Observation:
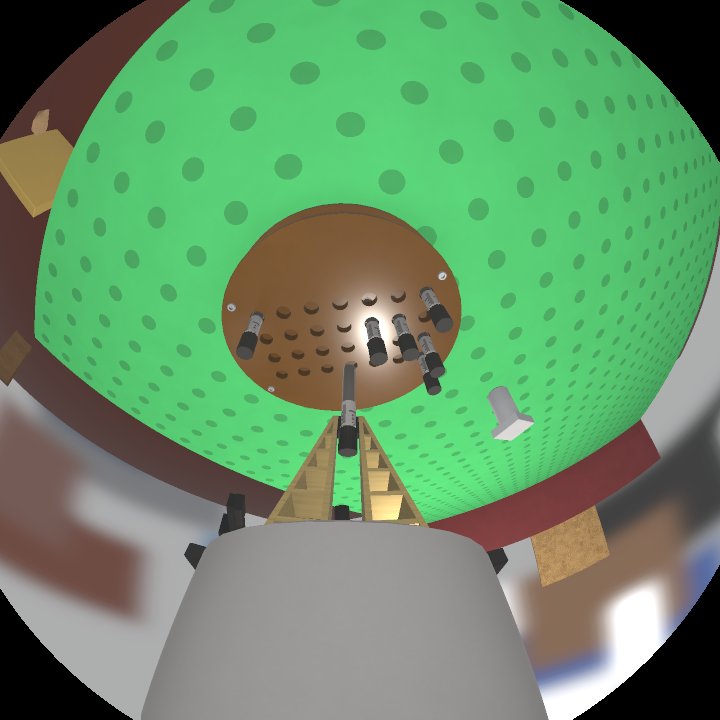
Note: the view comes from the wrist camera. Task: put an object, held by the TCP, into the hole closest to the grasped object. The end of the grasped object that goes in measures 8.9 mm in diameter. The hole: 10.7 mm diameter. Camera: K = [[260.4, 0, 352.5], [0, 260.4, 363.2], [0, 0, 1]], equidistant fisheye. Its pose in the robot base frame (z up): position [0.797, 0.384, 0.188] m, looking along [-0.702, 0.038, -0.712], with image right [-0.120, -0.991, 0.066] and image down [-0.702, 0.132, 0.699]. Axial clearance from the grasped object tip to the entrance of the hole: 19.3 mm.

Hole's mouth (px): (347, 347)
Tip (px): (349, 367)
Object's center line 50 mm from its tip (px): (348, 426)
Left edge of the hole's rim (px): (341, 348)
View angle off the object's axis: 45°
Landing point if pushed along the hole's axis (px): (348, 349)

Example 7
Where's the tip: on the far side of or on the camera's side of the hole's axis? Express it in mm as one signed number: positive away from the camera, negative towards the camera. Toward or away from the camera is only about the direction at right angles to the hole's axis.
+2.2

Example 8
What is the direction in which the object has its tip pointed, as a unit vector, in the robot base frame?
[-0.01, -0.07, -1.00]

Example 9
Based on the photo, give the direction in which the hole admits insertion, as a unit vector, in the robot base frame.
[0.00, 0.00, -1.00]

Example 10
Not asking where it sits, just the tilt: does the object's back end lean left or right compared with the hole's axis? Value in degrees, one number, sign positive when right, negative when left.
-4

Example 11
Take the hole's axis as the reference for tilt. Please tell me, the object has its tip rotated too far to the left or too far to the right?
Too far to the right.

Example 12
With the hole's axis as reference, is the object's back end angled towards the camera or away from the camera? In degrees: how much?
Towards, 1°

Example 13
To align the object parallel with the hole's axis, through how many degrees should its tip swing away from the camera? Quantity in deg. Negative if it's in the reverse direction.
-1
